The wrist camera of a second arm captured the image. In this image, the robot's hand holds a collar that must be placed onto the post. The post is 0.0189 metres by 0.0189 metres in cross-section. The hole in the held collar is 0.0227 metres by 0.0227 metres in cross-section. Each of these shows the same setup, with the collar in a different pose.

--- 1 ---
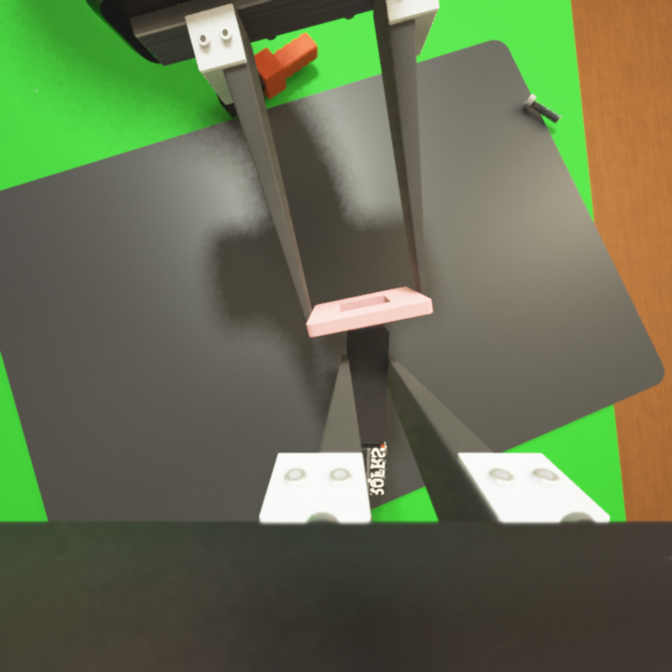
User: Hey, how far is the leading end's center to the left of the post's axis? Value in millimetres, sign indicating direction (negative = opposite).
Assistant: +0.9
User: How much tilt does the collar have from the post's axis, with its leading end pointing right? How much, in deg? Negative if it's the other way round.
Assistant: +11.7
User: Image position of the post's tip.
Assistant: (367, 324)

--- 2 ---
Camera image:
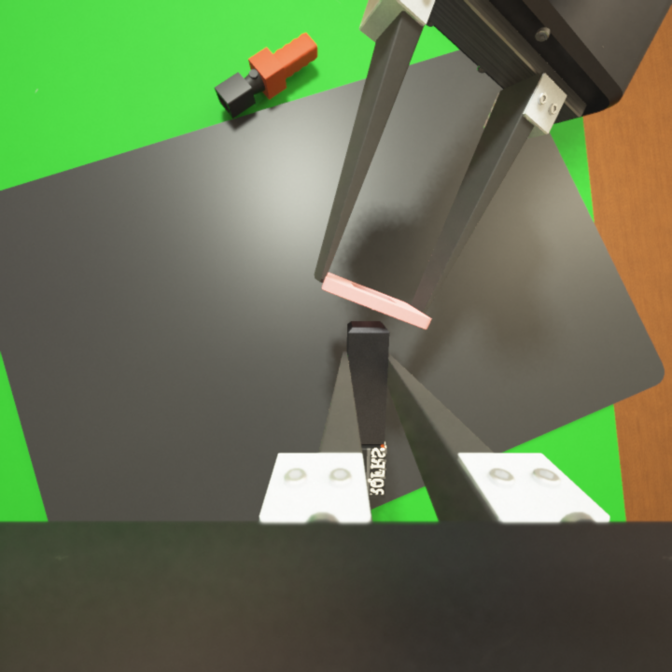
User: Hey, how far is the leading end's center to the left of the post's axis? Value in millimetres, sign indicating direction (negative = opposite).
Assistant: -0.5
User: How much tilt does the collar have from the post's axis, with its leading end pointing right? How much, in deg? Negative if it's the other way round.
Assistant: -21.0
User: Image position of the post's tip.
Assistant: (367, 324)

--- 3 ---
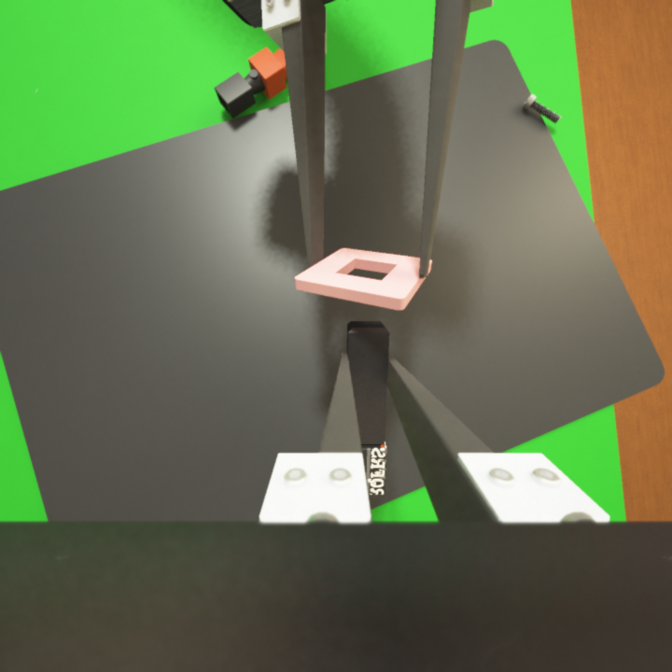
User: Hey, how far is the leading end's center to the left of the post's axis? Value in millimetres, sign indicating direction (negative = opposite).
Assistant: +0.7
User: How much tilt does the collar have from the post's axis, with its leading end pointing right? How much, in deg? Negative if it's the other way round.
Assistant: -0.8
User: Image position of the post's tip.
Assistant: (367, 324)

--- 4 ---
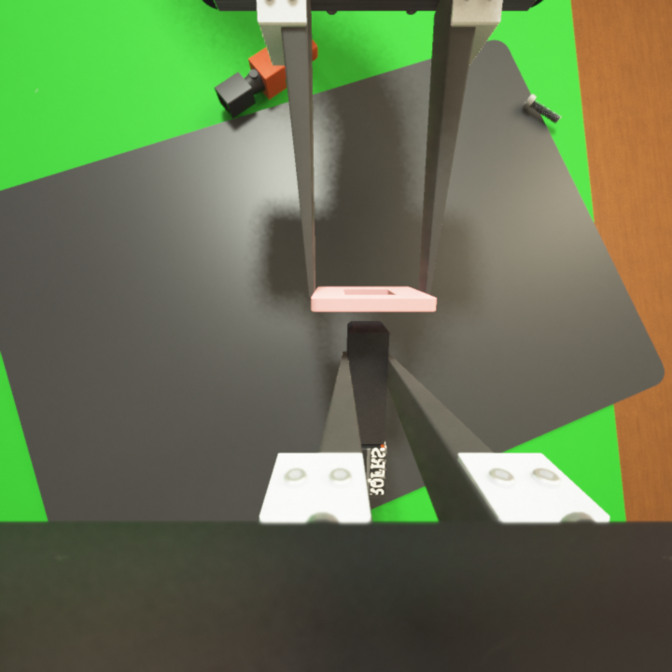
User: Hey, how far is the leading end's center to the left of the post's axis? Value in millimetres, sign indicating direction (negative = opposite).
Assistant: 0.0
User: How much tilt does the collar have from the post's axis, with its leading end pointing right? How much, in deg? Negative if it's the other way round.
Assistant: 0.0
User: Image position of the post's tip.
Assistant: (367, 324)
